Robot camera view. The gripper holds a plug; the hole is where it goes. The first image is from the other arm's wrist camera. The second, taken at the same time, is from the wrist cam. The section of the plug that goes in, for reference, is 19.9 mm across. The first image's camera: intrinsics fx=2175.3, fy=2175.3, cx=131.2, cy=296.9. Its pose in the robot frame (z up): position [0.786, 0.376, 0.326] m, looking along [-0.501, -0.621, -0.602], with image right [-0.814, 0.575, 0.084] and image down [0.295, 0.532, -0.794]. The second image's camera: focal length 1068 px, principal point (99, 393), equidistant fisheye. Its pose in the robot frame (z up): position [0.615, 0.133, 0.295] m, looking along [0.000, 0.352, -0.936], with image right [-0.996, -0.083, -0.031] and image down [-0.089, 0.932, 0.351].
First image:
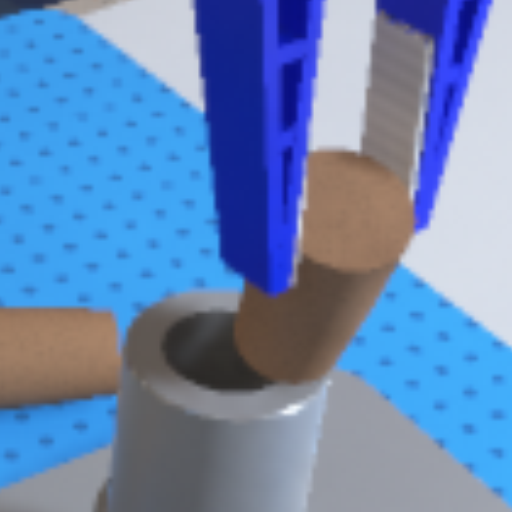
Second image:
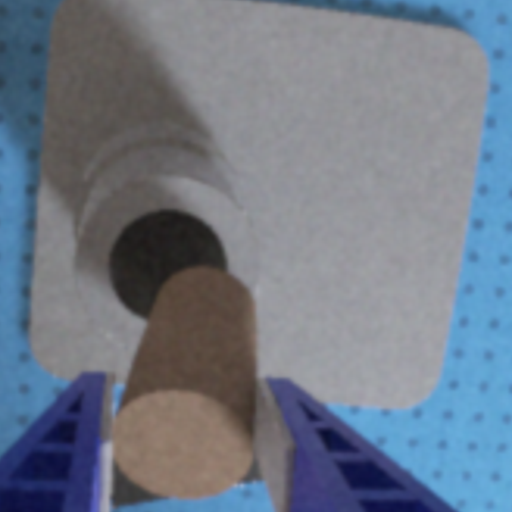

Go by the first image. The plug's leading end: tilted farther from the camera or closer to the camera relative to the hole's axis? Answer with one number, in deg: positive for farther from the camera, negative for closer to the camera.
+19
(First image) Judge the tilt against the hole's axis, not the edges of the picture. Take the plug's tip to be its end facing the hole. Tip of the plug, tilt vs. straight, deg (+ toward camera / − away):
-19°
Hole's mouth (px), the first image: (227, 350)
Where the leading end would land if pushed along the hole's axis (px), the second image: (204, 303)
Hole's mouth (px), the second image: (168, 267)
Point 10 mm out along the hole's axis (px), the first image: (234, 300)
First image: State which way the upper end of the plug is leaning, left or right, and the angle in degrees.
Right, 8 degrees
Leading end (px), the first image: (288, 336)
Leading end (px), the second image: (206, 309)
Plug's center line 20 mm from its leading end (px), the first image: (318, 267)
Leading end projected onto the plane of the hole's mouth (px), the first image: (284, 356)
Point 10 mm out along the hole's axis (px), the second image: (170, 282)
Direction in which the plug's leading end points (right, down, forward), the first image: [-0.17, 0.53, 0.83]
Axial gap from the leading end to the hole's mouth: 4 mm
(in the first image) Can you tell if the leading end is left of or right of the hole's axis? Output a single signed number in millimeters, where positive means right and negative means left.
+9
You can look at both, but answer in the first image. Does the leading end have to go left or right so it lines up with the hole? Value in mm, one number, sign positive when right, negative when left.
-9
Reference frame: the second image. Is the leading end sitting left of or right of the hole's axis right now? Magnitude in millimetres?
7 mm right
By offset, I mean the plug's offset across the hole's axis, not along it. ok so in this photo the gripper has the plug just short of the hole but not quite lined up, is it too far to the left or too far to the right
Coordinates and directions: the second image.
too far to the right
